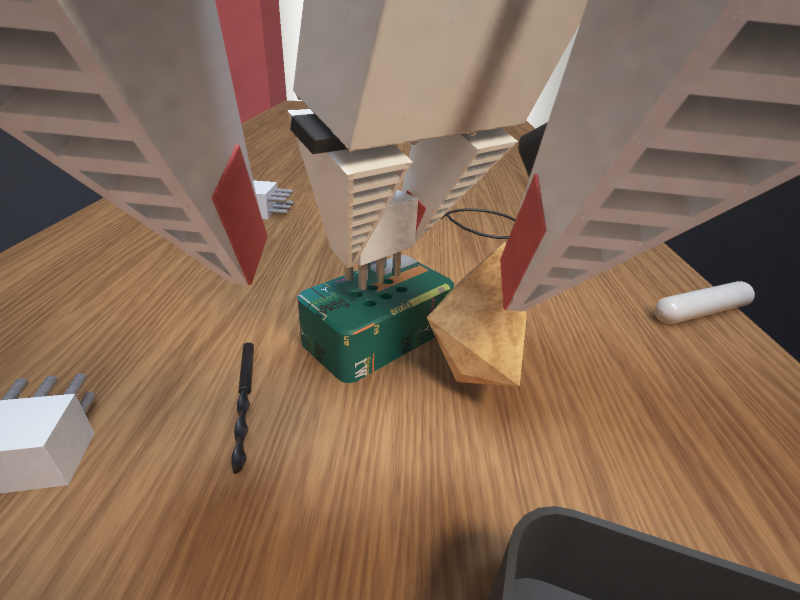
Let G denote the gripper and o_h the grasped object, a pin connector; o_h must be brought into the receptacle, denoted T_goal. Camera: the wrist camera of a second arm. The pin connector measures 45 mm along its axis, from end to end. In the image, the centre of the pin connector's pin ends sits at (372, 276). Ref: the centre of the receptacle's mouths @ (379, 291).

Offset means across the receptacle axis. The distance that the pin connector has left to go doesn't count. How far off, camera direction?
4 mm too close to the camera.
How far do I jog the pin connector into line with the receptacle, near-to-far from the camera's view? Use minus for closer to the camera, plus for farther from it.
+4 mm
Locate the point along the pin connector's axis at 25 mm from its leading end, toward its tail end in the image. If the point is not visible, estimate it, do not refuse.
(373, 235)
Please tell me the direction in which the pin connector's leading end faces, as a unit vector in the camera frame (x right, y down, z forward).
[-0.05, 0.84, 0.54]
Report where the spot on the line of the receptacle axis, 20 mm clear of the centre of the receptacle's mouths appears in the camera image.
(380, 260)
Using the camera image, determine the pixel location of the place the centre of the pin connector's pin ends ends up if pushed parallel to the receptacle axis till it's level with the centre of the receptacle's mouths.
(372, 294)
